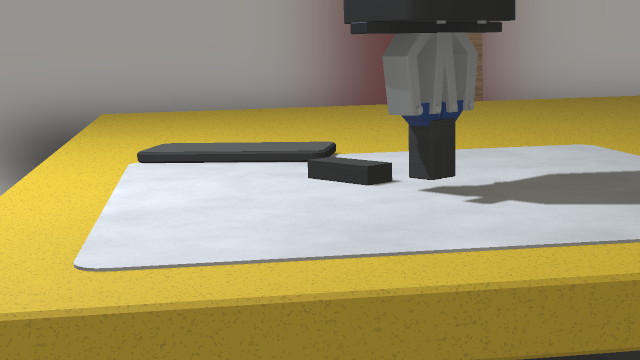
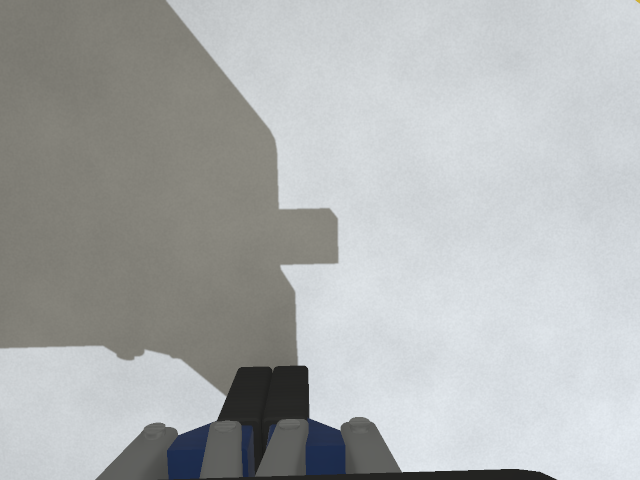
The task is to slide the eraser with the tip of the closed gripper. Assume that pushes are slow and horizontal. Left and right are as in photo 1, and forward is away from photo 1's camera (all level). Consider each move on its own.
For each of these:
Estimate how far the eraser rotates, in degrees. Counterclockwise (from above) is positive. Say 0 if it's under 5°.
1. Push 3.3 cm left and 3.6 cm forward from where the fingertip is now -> 0
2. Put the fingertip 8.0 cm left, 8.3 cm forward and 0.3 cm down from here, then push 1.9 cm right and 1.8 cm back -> 0
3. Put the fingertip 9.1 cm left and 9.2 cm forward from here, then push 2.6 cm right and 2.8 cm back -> 0
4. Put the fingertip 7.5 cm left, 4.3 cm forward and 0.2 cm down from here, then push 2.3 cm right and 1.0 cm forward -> -16
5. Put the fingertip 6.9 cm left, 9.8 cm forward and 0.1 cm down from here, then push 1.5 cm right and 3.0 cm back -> 0
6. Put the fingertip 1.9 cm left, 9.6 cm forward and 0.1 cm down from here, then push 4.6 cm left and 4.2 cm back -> 54
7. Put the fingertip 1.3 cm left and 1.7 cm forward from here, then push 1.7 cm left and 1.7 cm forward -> 0
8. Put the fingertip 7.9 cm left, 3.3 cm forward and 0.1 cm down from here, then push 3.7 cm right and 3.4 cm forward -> -53
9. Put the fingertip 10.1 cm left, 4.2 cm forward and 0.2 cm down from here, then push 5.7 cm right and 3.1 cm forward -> -62
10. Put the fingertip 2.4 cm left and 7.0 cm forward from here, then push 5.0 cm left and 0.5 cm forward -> 30
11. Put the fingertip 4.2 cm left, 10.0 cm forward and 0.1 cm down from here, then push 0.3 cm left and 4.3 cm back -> 15
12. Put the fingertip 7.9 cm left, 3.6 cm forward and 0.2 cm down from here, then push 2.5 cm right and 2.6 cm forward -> -41
